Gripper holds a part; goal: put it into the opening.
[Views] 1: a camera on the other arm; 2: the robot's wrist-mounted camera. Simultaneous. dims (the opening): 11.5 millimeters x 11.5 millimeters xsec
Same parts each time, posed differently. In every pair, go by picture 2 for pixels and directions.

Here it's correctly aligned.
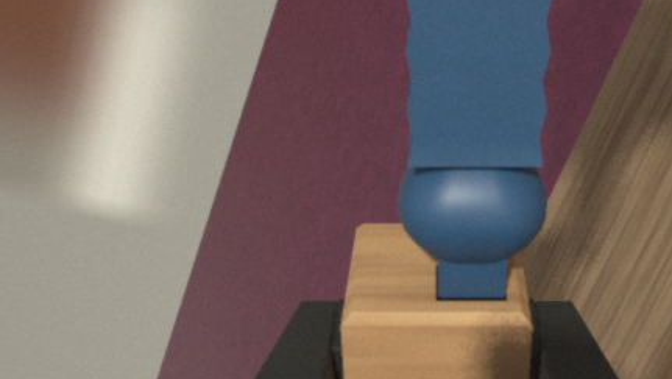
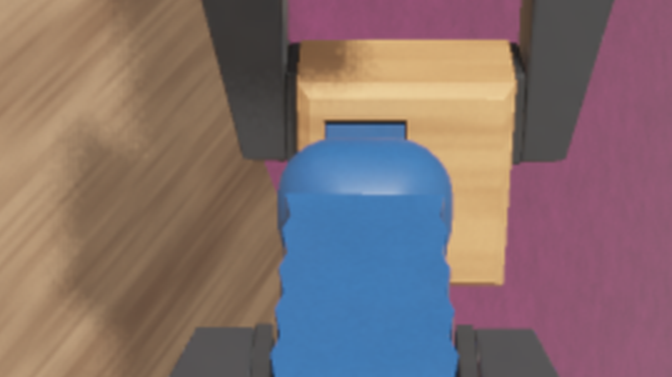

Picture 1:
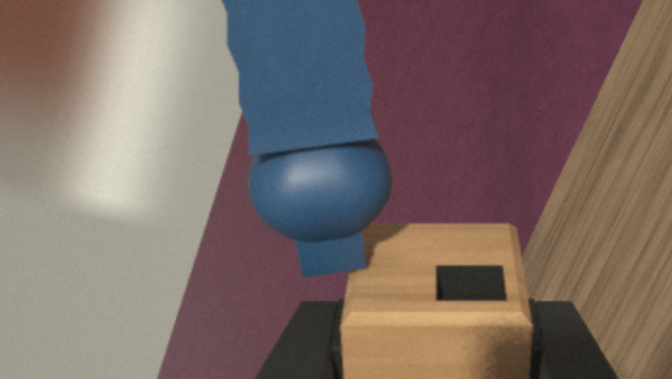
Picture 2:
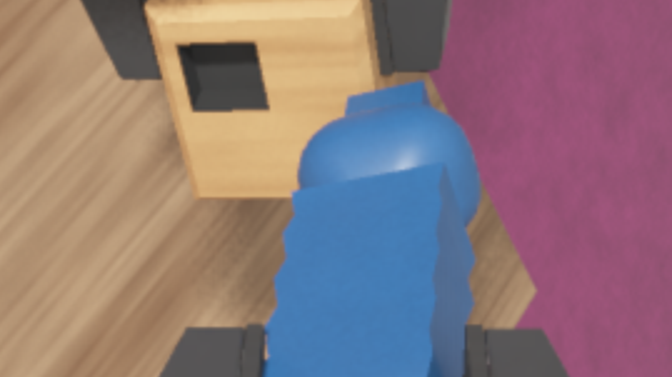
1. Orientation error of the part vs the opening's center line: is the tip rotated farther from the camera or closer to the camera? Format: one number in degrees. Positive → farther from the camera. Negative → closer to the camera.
3
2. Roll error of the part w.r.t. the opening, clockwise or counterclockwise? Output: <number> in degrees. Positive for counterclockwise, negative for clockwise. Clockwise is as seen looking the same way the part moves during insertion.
9
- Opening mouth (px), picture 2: (223, 77)
